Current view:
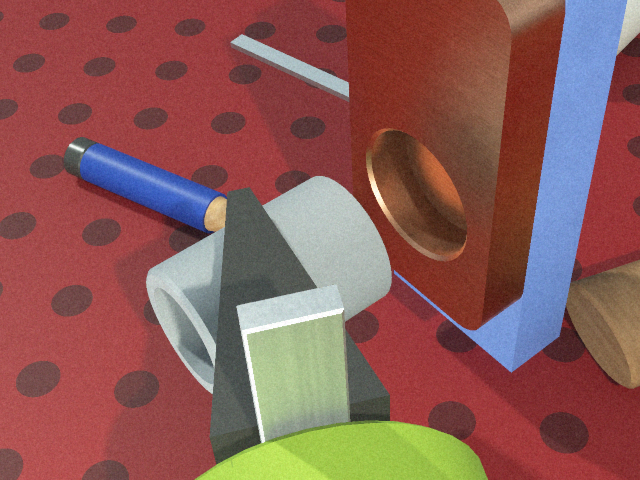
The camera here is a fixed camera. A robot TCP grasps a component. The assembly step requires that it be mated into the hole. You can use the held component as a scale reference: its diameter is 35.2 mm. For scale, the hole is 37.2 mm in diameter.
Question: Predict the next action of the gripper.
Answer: It's lined up and straight, so slide it straight in.
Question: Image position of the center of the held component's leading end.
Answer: (346, 237)
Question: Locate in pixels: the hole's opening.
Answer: (414, 196)
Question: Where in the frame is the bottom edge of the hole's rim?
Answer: (451, 256)
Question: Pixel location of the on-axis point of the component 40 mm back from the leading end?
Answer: (215, 317)
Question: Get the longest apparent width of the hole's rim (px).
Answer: 141 px
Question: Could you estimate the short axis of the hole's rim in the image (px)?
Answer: 70 px
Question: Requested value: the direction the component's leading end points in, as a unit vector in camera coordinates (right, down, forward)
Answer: [0.79, -0.47, 0.39]
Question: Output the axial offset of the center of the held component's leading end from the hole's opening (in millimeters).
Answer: 23.2 mm
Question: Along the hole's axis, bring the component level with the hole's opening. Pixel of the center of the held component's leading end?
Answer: (414, 196)
